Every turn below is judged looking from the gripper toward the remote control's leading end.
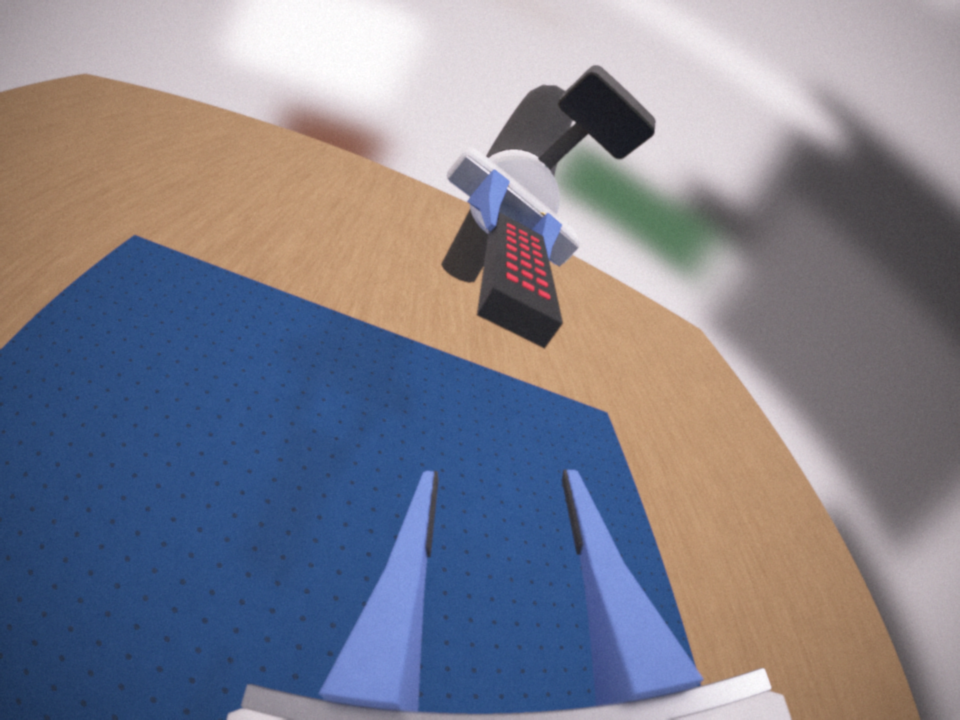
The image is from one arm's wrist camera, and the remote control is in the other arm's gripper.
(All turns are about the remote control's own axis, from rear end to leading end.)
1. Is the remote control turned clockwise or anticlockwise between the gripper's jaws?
clockwise

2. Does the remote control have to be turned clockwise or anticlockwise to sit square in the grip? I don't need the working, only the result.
anticlockwise

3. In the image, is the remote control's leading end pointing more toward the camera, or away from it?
toward
